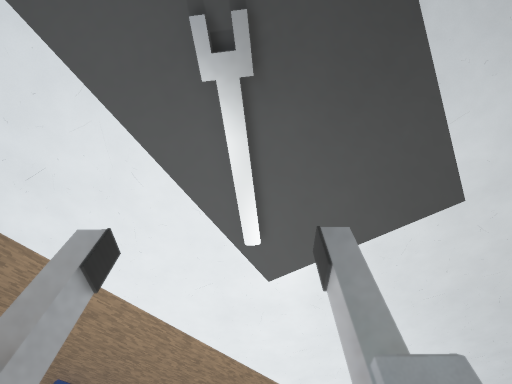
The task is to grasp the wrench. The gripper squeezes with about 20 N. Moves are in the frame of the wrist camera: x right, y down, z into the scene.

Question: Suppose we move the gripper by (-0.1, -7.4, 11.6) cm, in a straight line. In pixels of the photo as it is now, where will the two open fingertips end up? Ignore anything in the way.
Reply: (184, 135) and (284, 135)

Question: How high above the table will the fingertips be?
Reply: -1.5 cm

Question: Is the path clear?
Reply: No

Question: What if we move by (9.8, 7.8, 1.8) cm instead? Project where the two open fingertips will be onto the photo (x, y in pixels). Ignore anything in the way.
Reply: (317, 379) and (489, 378)

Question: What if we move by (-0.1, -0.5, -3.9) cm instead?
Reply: (43, 250) and (340, 247)
